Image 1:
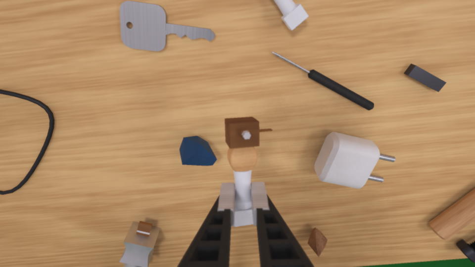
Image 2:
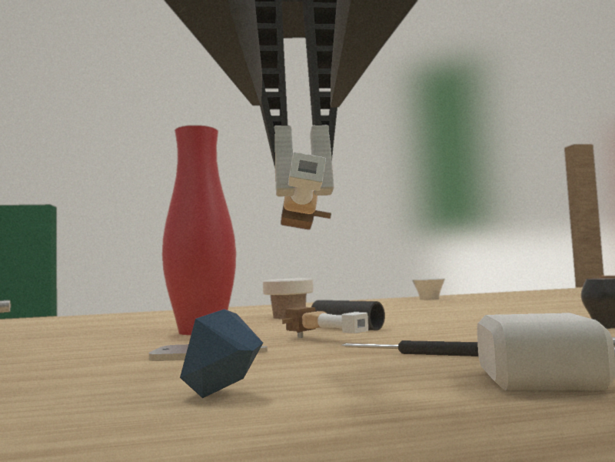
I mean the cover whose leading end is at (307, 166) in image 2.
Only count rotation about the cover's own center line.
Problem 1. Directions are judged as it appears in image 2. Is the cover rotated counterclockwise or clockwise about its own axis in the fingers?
Clockwise
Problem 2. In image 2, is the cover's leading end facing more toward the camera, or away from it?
Toward
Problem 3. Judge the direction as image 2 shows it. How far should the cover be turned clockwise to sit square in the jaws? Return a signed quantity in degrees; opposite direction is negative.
-12
